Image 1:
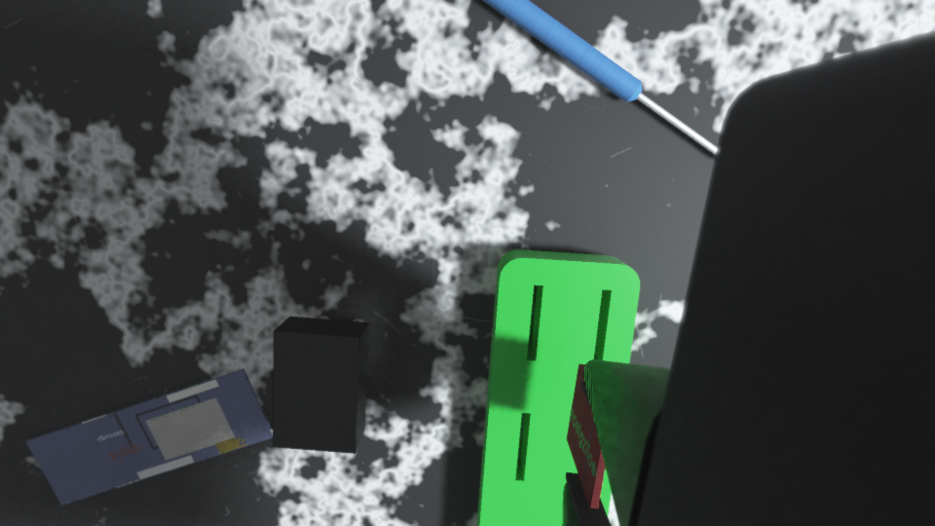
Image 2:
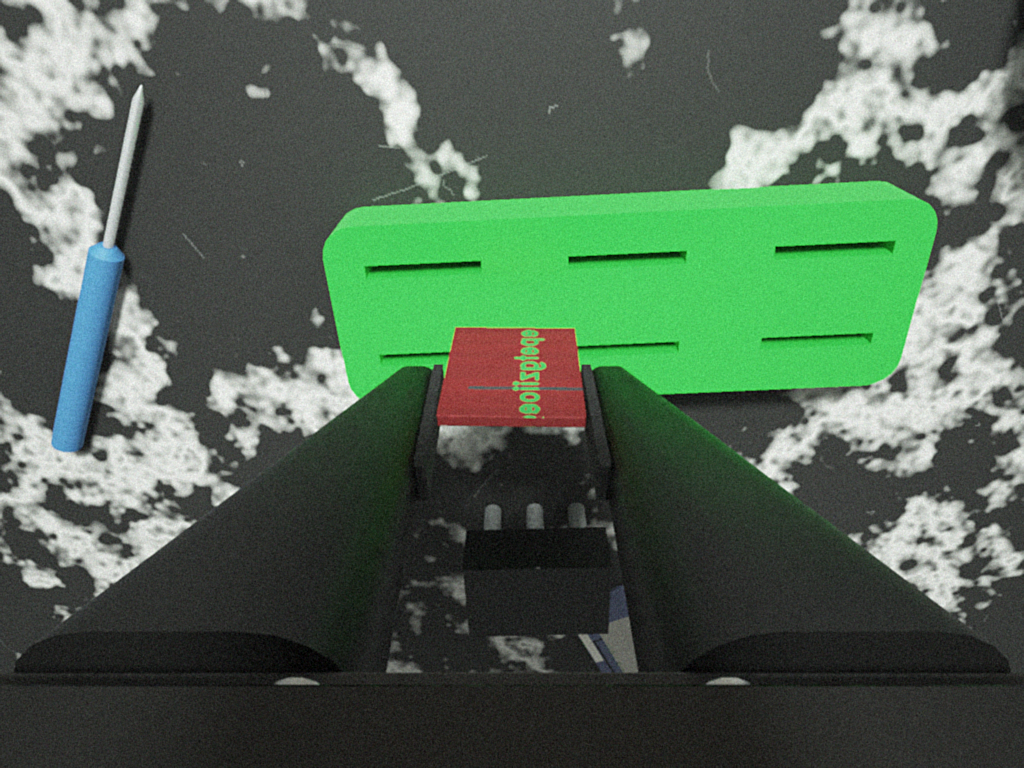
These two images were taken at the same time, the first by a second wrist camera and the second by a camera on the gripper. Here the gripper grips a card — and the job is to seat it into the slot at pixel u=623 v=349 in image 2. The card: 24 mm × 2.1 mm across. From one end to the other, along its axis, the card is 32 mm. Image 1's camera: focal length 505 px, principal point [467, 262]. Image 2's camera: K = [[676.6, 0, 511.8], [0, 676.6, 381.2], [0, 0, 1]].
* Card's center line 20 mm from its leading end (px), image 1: [590, 436]
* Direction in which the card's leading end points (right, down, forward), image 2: [0.02, -0.52, 0.86]
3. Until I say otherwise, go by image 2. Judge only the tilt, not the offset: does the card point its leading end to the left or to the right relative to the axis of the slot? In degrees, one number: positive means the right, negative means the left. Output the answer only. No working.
+1
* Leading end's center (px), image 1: [575, 401]
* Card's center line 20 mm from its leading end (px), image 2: [512, 383]
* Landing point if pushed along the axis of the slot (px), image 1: [567, 382]
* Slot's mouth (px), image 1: [522, 447]
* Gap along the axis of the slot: 13.4 mm
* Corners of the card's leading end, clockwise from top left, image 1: [578, 363], [585, 364], [573, 439], [566, 438]
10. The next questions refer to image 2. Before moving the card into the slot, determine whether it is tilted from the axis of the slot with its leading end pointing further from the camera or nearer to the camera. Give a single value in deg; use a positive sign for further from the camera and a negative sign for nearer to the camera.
-1
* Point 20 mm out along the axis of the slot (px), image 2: [638, 395]
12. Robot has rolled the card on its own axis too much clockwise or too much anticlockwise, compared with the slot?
clockwise
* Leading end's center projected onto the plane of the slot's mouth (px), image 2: [514, 304]
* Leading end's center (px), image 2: [515, 331]
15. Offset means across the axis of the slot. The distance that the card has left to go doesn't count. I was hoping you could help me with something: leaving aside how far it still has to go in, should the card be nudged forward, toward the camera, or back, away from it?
back
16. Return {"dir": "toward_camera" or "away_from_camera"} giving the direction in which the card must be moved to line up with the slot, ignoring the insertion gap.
{"dir": "away_from_camera"}
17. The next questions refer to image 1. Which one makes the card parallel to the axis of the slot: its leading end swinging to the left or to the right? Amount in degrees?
0 deg
